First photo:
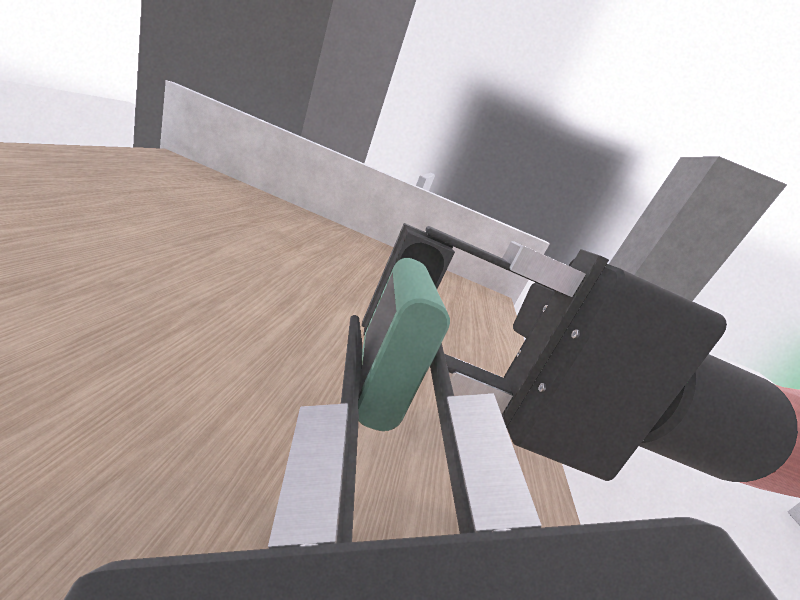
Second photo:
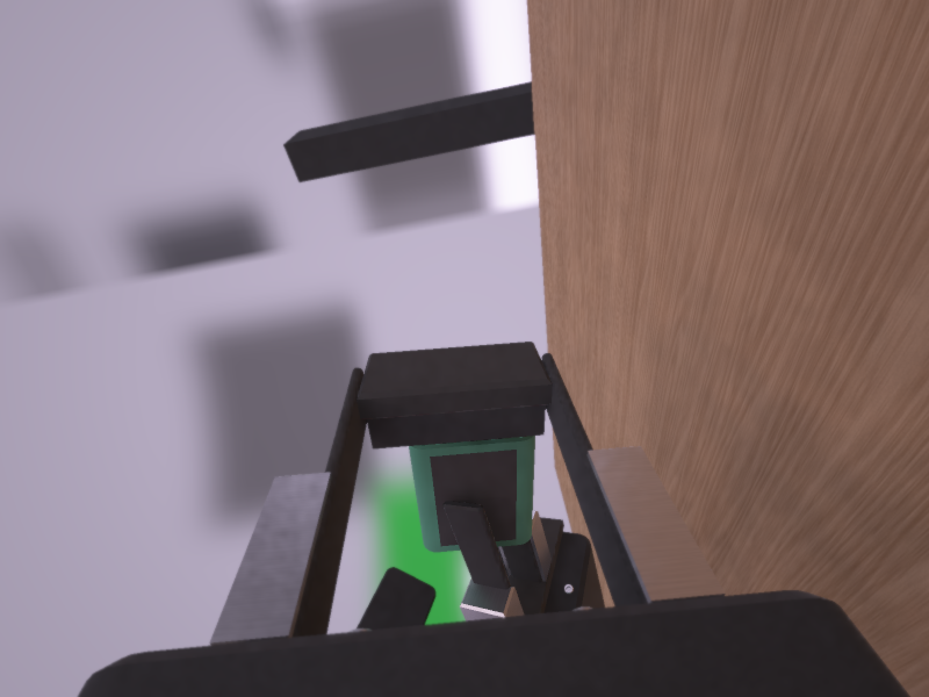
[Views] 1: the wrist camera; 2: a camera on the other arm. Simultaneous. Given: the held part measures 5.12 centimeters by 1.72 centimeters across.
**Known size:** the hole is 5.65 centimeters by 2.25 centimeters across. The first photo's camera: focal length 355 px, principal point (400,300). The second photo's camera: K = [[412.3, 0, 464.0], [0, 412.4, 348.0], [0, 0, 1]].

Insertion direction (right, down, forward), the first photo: [-0.04, -0.32, 0.95]
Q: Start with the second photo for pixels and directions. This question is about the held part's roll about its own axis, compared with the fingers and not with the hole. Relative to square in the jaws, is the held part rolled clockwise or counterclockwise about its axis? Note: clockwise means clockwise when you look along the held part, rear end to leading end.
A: Clockwise
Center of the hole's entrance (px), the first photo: (407,295)
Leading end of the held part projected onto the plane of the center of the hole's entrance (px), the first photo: (394,300)
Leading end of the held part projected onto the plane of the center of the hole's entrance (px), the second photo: (470,409)
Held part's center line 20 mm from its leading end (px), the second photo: (473,465)
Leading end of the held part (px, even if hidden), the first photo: (395,306)
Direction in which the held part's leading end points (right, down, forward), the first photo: [-0.04, -0.32, 0.95]
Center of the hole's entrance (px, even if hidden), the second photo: (457,419)
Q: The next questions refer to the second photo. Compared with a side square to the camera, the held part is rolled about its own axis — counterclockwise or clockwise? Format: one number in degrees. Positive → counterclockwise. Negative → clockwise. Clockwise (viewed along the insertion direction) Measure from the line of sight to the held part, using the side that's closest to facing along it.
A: -2
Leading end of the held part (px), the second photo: (471,428)
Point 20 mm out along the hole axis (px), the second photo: (460,459)
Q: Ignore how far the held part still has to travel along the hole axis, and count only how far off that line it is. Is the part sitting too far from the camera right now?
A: Yes
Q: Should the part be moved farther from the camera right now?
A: No
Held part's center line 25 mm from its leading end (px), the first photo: (396,325)
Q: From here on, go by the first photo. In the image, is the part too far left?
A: Yes
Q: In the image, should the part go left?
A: No
